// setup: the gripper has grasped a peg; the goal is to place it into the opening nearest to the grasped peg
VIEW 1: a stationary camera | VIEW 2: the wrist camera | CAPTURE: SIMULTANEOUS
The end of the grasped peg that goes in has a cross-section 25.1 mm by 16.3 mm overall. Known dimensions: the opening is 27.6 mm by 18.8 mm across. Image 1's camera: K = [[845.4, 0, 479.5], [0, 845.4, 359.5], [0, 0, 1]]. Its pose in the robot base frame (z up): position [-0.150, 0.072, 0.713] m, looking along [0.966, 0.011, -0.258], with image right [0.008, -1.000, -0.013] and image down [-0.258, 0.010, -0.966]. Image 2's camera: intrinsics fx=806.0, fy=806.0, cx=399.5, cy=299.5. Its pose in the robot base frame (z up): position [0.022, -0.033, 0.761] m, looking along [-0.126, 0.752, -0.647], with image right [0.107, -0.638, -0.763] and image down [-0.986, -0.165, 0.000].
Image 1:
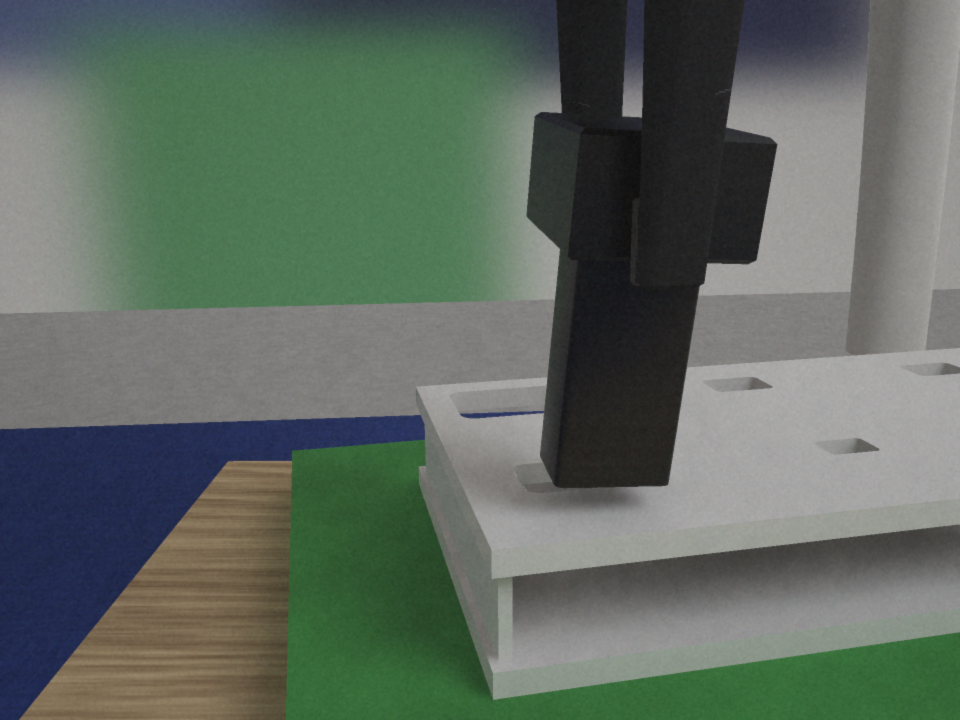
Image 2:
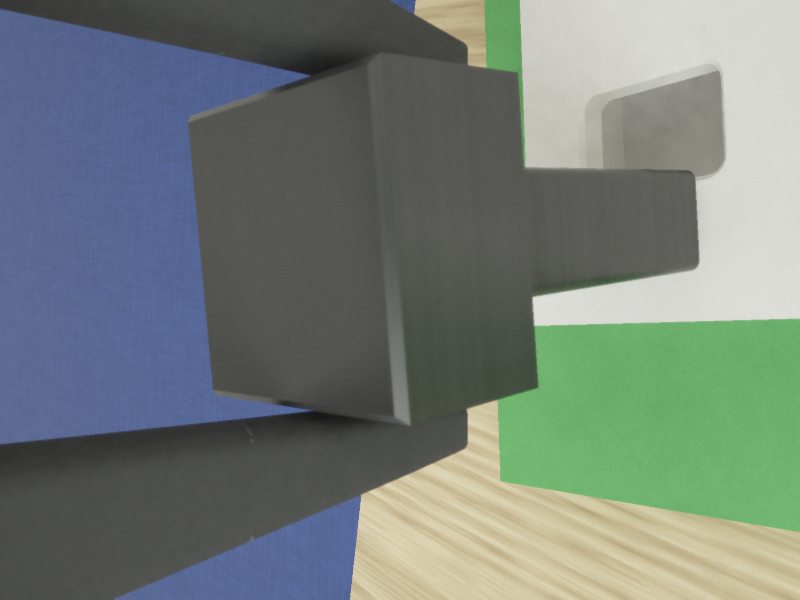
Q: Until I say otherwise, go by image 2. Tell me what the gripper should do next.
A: Swing the peg's back end 4.8° up in the image and 4.9° farther from the camera, pivoting on its leading end. Roll it 2.6° counterclockwise, as seen from its back end. Shift the peg 16 mm up in the image and 5 mm farther from the camera. Then slide it straight in.

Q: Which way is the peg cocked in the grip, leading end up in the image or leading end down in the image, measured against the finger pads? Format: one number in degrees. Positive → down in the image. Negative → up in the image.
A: -5.9
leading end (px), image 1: [602, 468]
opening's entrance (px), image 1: [576, 471]
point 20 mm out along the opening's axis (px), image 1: [577, 391]
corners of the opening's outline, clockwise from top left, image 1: [510, 462], [617, 452], [645, 481], [530, 492]
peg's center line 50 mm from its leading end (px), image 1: [631, 241]
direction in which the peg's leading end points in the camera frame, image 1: [-0.06, 0.94, 0.35]
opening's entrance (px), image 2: [646, 131]
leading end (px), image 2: [627, 225]
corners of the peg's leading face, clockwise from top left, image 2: [562, 185], [695, 168], [700, 270], [568, 274]
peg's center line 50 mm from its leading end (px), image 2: [422, 240]
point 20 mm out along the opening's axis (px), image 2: [576, 115]
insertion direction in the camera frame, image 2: [0.76, 0.00, 0.65]
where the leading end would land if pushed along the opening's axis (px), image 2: [651, 227]
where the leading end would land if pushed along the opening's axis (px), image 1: [601, 500]
